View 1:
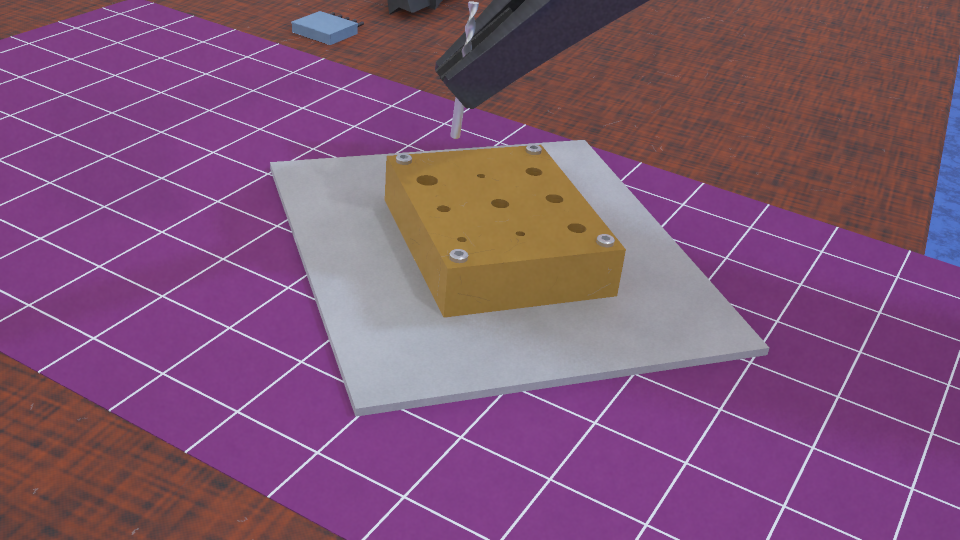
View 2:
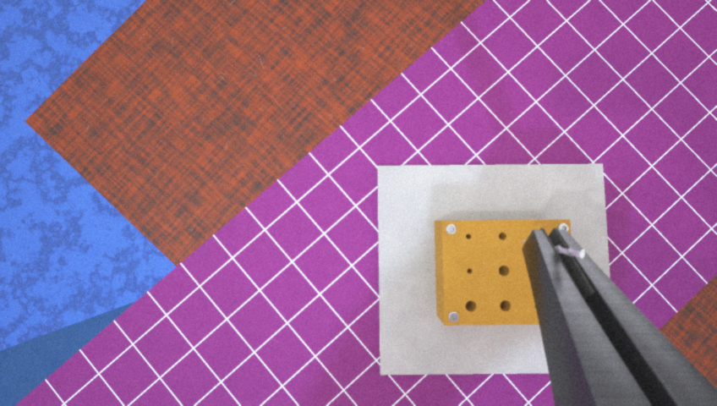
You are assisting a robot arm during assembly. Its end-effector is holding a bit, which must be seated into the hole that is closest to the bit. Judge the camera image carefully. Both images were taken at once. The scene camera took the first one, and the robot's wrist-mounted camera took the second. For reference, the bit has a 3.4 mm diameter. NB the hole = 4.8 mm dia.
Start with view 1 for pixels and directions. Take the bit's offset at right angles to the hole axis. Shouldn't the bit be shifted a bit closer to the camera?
No

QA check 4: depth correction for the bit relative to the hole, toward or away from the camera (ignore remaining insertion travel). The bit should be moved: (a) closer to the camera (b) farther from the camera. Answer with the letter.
b

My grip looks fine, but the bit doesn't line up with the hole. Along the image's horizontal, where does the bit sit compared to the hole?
To the right of it.

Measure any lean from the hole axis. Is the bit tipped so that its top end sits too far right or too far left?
right

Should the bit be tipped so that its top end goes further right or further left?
left

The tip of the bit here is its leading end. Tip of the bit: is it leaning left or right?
Left.

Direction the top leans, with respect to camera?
Toward the camera.

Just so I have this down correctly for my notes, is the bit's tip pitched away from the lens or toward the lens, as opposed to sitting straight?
Away
